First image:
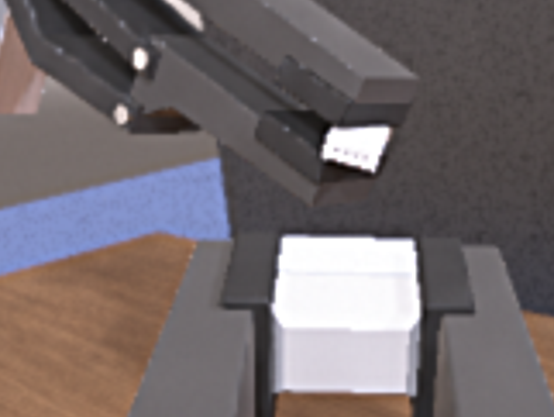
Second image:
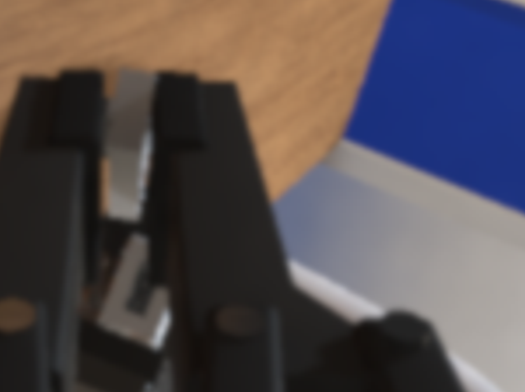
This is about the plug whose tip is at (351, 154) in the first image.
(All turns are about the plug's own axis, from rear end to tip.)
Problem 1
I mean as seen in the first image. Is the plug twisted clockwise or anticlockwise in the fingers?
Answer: Anticlockwise

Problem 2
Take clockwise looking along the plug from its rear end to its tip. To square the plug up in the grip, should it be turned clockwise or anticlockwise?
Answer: Anticlockwise

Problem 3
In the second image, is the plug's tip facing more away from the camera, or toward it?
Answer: Away
